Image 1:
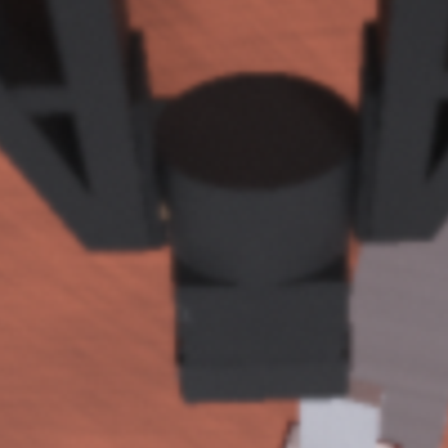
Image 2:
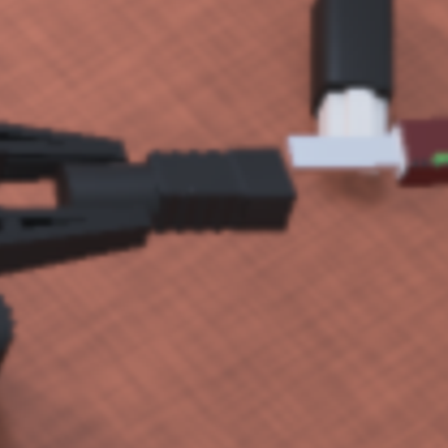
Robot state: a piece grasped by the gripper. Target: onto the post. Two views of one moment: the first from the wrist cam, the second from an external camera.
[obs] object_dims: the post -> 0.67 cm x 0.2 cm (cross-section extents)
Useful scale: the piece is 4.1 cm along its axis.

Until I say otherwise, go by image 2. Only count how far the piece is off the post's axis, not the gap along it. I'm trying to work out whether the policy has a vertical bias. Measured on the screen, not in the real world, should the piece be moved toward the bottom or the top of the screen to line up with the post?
Top
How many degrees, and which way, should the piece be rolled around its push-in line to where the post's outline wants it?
15.6° clockwise.
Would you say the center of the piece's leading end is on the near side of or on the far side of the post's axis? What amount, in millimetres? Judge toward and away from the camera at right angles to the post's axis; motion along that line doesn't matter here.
3.3 mm to the near side
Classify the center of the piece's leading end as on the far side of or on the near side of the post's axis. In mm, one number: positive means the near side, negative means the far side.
3.3
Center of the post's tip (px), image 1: x=342, y=388
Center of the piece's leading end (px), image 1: x=263, y=350
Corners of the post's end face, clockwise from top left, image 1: x=306, y=368, x=383, y=385, x=378, y=407, x=301, y=390
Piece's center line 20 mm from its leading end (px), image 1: x=260, y=256
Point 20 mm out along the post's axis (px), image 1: x=348, y=299
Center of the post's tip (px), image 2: x=289, y=155
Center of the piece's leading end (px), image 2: x=283, y=189
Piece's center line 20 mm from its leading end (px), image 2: x=176, y=191
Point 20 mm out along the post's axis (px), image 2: x=183, y=157
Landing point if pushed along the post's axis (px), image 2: x=295, y=189
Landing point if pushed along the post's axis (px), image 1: x=263, y=359
